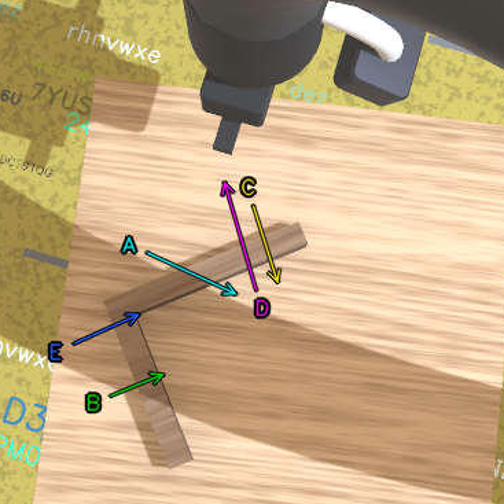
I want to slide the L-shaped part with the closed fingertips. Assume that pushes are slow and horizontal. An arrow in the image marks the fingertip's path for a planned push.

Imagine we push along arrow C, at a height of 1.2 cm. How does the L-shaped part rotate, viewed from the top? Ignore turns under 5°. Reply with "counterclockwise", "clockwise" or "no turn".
clockwise
